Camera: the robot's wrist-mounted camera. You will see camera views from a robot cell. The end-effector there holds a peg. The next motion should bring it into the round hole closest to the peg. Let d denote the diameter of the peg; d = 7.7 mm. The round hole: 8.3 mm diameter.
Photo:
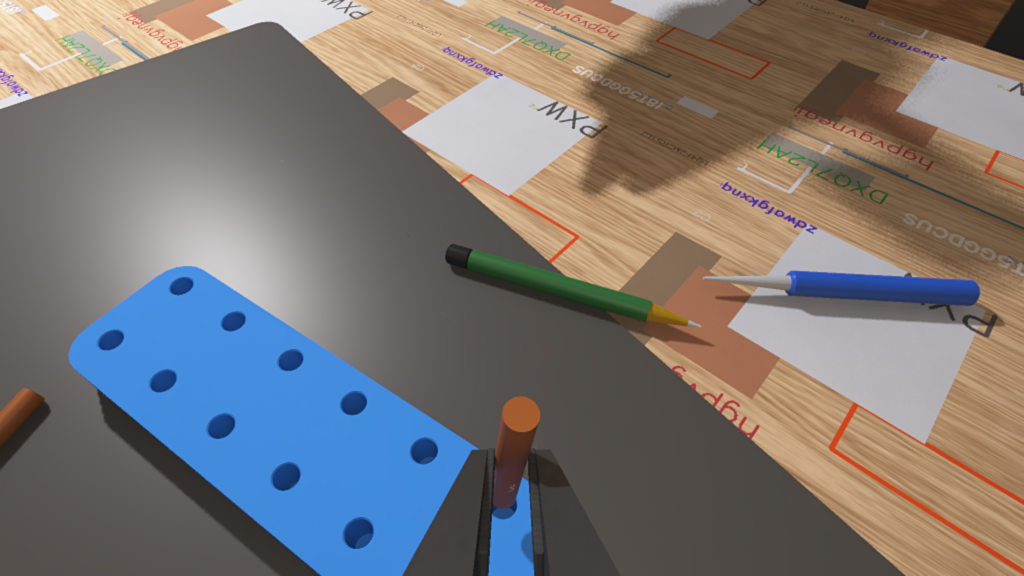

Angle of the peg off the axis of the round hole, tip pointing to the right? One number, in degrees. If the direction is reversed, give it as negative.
-4

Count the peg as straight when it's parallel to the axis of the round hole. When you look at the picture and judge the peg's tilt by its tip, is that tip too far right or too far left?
The tip is too far left.

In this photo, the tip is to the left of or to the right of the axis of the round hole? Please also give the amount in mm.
0.0 mm

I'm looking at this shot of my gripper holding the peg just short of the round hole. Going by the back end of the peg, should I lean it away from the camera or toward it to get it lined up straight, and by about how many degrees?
Away from the camera, 3°

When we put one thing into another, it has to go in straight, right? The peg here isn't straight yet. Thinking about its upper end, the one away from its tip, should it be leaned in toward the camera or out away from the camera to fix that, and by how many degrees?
Out away from the camera, 3 degrees.

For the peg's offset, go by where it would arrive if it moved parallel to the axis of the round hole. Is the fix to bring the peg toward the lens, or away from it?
Away from the lens, 0.8 mm.

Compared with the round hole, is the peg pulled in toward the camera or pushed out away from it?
Pulled in

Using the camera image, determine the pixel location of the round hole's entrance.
(503, 504)

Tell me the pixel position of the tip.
(502, 494)

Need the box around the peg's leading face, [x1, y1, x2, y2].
[489, 481, 516, 508]

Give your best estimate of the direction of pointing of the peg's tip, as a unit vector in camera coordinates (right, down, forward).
[-0.08, 0.57, 0.82]

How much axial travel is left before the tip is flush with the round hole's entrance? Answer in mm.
10.5 mm

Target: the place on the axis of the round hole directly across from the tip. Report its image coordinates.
(502, 491)

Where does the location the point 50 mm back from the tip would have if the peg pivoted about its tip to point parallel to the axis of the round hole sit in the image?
(500, 413)

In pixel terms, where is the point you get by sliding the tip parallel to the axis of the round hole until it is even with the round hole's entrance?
(503, 507)
